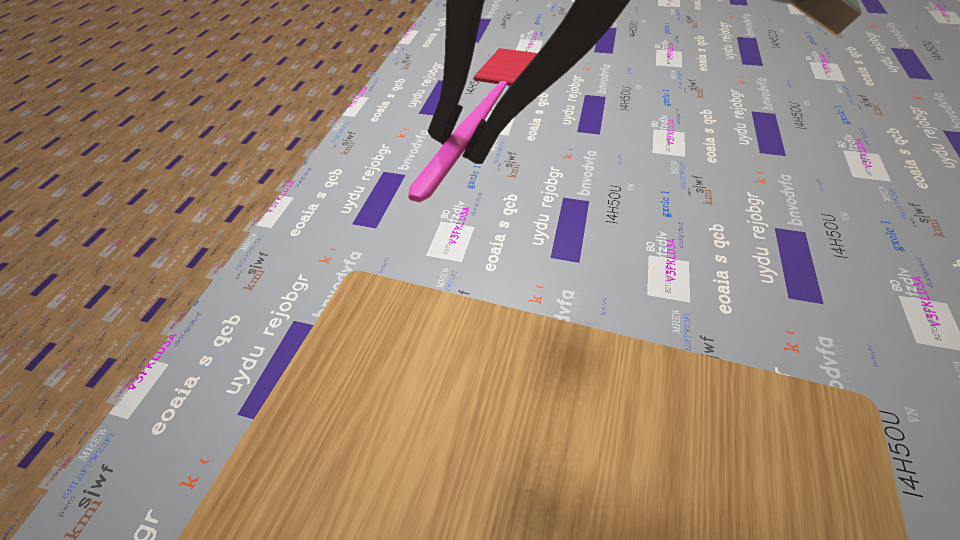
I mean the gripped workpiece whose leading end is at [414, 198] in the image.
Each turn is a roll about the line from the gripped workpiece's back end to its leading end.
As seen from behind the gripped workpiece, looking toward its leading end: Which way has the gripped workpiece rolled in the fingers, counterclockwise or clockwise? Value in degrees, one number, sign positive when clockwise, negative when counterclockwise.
+25.1

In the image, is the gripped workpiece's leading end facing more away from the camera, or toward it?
Toward
